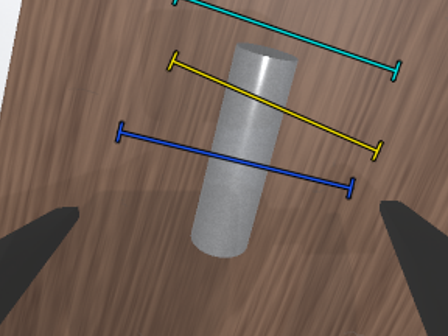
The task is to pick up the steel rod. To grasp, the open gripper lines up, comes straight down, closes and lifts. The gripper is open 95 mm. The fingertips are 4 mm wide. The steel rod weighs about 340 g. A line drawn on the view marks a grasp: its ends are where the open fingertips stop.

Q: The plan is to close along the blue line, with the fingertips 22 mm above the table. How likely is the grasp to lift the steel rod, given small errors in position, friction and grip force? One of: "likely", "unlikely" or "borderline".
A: unlikely
